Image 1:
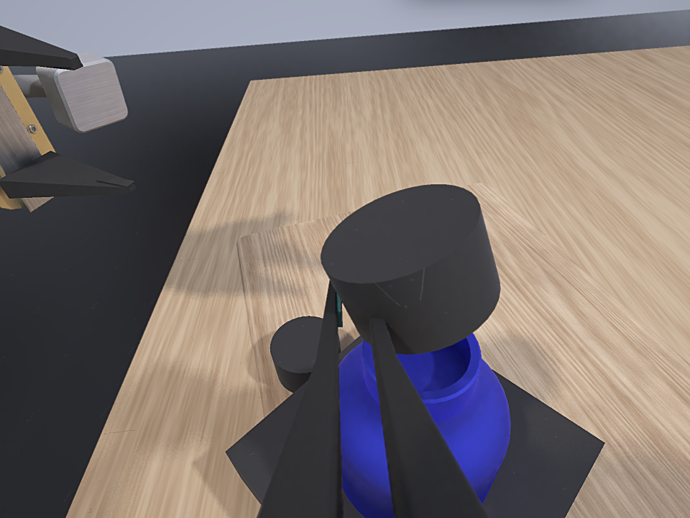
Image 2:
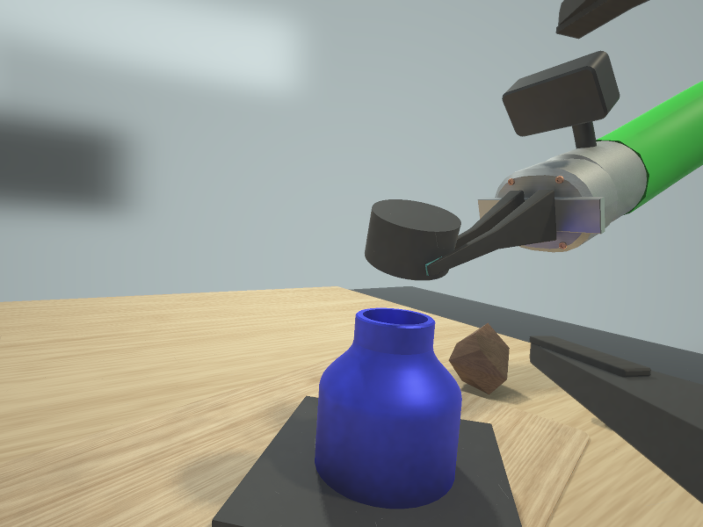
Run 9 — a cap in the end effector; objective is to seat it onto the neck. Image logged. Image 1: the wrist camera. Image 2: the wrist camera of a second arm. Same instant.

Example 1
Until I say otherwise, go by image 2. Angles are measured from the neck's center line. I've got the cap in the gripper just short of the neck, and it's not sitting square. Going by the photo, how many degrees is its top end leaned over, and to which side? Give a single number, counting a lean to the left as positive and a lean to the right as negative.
-7°
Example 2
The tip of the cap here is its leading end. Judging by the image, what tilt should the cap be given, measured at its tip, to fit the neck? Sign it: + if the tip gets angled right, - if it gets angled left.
7°
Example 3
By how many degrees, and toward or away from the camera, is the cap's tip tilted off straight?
20 degrees, away from the camera.
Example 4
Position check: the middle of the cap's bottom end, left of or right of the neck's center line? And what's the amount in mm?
4.2 mm right
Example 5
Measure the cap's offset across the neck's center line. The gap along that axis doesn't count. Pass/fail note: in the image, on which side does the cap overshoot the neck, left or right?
Right
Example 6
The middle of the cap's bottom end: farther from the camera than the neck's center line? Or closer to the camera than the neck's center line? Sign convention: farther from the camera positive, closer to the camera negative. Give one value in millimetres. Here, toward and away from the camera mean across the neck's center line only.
1.3
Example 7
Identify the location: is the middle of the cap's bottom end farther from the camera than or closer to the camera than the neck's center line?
Farther
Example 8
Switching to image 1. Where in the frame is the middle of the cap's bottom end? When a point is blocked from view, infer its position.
(423, 296)
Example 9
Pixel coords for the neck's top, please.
(420, 347)
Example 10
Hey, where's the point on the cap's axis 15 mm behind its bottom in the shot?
(409, 263)
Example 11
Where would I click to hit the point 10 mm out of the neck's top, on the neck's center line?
(422, 332)
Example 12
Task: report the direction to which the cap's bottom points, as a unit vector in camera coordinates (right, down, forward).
[0.39, 0.77, 0.50]
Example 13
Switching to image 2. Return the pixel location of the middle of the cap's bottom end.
(406, 260)
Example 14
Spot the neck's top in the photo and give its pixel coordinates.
(395, 316)
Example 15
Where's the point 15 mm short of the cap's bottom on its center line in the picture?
(411, 237)
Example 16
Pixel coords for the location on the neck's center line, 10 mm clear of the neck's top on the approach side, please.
(396, 300)
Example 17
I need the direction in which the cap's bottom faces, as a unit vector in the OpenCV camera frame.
[-0.13, 0.89, 0.44]
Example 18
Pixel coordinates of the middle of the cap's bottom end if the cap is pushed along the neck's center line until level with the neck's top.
(401, 316)
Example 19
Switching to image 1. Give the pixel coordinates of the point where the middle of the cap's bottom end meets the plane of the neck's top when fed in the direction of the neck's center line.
(417, 355)
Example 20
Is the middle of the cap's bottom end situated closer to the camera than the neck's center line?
Yes
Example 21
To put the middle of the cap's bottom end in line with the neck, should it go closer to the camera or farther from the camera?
Farther
